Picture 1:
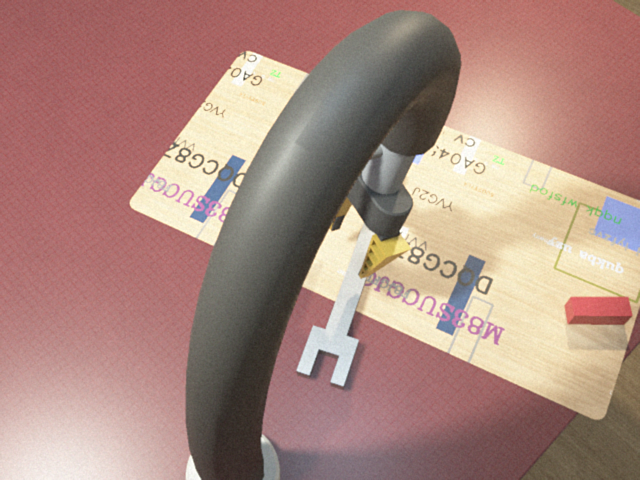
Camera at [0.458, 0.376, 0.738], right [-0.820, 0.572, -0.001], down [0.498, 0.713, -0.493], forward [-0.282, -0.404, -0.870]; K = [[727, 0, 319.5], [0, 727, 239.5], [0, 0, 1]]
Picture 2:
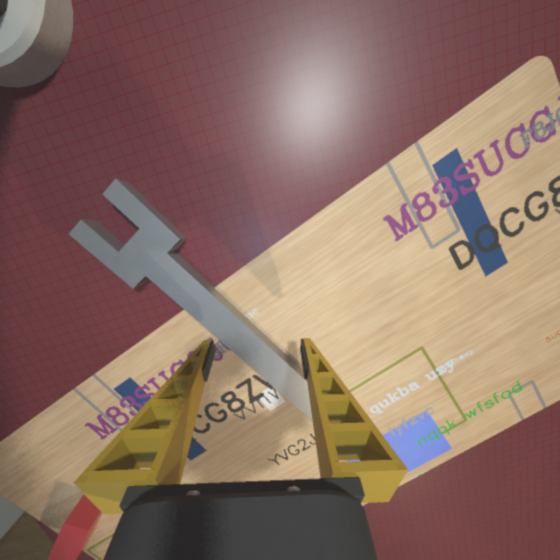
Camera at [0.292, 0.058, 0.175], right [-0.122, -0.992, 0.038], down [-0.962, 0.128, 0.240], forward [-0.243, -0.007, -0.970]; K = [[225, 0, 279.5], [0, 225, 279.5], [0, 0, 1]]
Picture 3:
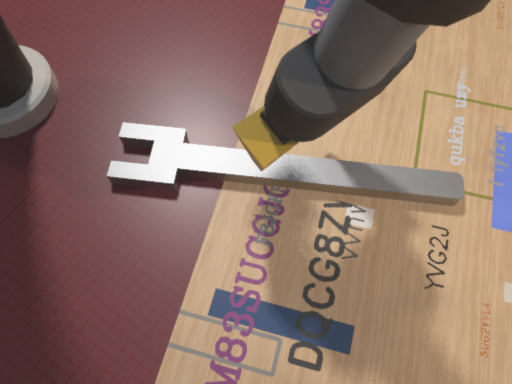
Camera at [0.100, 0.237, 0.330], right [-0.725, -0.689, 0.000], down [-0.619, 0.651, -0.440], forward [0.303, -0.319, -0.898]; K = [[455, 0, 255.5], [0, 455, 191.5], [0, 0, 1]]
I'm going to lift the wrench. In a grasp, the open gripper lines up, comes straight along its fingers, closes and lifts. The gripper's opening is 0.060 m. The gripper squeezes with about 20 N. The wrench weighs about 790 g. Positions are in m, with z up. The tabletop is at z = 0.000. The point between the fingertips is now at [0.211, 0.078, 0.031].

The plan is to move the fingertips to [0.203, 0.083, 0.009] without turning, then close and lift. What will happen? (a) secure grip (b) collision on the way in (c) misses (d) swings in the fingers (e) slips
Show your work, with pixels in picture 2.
Open fingertips: [216, 341] and [291, 340]
Their height above the table: 0.009 m
Way in: clear.
The fingers overlap it by 0.006 m from their tips.
They meet a corner or a slope.
That's too steep for friction to hold.
Answer: e

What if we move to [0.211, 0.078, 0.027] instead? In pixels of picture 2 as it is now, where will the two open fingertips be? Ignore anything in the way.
[216, 343] and [299, 341]
